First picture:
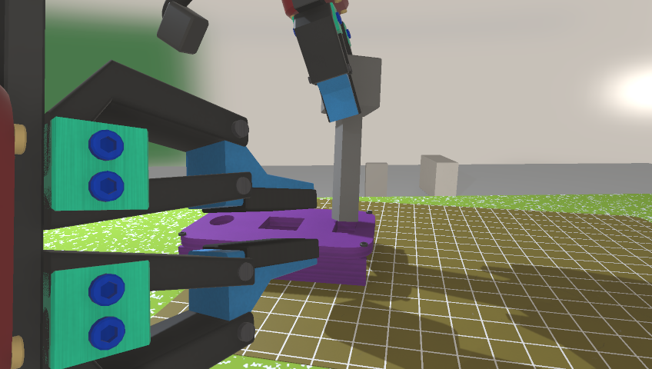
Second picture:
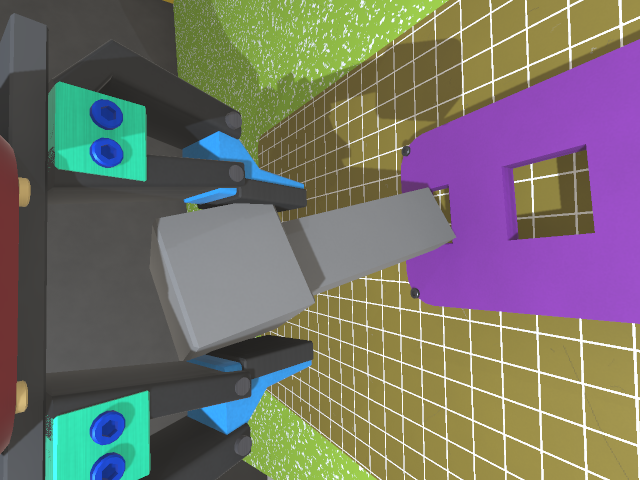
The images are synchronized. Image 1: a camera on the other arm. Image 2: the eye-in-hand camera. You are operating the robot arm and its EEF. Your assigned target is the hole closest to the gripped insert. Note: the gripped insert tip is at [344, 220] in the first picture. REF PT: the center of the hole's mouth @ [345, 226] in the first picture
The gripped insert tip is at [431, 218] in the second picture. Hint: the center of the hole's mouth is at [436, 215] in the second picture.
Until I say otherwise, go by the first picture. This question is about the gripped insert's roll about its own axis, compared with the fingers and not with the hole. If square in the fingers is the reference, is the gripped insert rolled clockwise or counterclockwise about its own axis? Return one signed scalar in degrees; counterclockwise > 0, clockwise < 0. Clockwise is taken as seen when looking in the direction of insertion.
20

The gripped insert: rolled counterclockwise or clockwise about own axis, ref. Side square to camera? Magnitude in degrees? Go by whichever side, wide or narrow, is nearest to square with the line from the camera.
14 degrees counterclockwise

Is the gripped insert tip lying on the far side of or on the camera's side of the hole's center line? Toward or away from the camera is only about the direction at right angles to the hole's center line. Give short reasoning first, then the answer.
The first picture: tip at [344, 220], hole at [345, 226]
The second picture: tip at [431, 218], hole at [436, 215]
Let g be the gap along the axis, d the offset away from the first picture's camera, and s the offset to the right in the first picture
s ≈ -0.7 mm
In the first picture it looks 4.8 mm out along the axis: 0.95 g + 0.33 d = 4.8
In the second picture it looks 1.7 mm across the axis (down is positive): 0.96 d + 0.28 s = 1.7
Solving: g = 4.4 mm, d = 2.0 mm
Answer: far side

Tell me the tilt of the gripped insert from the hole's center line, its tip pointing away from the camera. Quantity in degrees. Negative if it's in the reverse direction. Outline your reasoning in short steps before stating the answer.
If it were straight, the gripped insert would be seen about 72° from end-on
It's seen about 85° from end-on
Its rear end leans 85 - 72 = 13° away from the camera, so its tip points towards the camera
Answer: -13

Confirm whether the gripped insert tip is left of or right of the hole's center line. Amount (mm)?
0.7 mm left

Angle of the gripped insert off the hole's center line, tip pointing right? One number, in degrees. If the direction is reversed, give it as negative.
-2

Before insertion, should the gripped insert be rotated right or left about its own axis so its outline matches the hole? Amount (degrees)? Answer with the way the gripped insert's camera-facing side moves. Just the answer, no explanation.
20 degrees left

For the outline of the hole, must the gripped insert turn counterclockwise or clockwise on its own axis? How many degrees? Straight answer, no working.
20 degrees clockwise
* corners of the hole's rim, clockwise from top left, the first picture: [337, 220], [356, 221], [353, 233], [332, 231]
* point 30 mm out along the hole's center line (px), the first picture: [345, 187]
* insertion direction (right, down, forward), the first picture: [0.00, 0.97, 0.23]
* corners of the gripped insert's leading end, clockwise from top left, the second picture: [409, 202], [428, 187], [456, 237], [435, 249]
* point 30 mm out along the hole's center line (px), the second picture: [388, 213]
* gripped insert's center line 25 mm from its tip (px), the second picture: [393, 230]
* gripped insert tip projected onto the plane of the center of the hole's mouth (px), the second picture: [438, 219]
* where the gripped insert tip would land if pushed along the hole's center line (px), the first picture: [344, 225]

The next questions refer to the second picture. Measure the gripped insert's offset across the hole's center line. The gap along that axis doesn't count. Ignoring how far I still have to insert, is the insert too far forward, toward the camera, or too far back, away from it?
It's too far forward.
